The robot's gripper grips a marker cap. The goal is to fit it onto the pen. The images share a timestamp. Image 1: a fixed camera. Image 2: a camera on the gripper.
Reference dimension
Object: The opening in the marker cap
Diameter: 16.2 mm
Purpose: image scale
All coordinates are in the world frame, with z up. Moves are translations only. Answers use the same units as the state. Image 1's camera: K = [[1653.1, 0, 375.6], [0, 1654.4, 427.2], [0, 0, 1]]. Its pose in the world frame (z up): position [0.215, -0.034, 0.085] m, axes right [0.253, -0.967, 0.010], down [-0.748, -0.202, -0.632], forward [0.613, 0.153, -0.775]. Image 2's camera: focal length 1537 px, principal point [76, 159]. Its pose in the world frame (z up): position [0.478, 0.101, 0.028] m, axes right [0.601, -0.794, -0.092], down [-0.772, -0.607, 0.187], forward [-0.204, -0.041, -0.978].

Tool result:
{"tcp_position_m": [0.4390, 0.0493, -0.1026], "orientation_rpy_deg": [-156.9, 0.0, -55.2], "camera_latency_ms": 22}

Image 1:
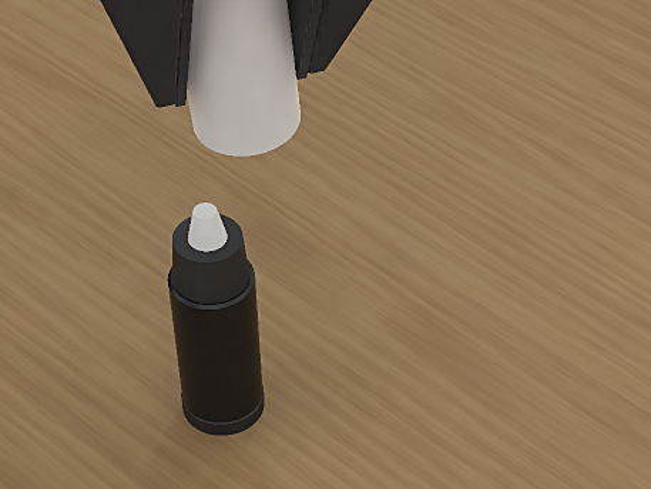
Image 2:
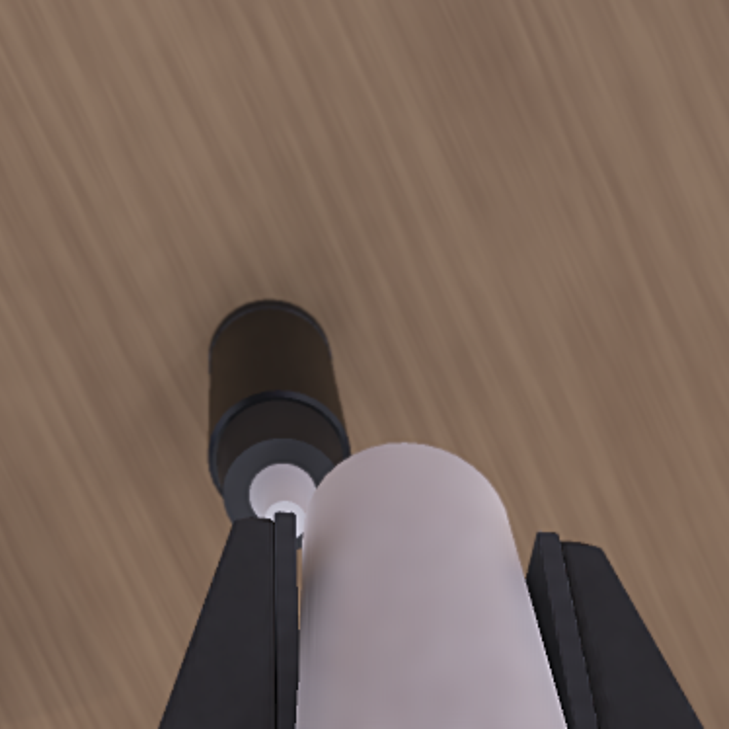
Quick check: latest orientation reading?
[-156.9, 0.0, -55.2]
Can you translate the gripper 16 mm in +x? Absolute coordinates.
[0.4550, 0.0493, -0.1026]
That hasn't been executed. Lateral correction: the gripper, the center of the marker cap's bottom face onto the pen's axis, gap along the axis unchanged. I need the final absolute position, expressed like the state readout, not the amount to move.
[0.4284, 0.0550, -0.1026]
